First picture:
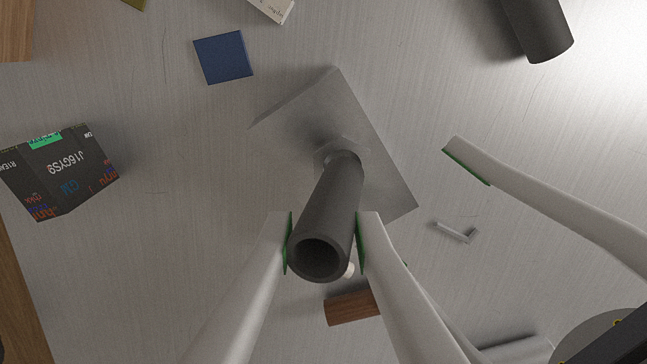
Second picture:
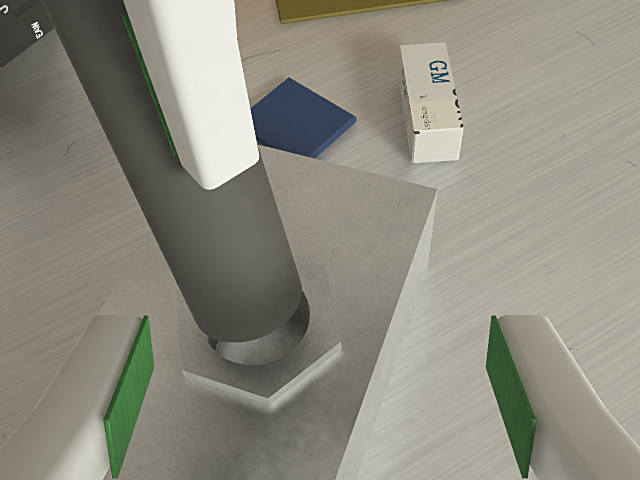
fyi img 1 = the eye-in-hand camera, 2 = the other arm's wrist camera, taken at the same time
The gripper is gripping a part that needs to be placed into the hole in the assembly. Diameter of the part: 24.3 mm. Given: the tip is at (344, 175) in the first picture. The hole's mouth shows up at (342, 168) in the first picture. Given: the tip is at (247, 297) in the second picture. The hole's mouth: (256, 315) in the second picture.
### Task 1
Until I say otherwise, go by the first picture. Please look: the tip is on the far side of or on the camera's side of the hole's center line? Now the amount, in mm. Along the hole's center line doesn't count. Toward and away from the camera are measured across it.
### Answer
1.1 mm to the far side
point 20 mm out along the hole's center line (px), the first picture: (346, 181)
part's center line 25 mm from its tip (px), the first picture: (337, 194)
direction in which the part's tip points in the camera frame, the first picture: [0.19, -0.41, 0.89]
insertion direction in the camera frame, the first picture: [-0.05, -0.41, 0.91]
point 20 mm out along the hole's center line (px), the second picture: (245, 267)
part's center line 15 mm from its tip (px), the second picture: (228, 249)
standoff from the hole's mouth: 9.3 mm
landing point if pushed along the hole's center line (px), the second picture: (252, 318)
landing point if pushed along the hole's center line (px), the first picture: (342, 169)
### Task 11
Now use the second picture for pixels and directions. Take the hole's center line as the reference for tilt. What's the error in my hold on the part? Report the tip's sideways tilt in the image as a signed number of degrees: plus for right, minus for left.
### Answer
6°
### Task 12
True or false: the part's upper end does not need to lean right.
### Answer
false
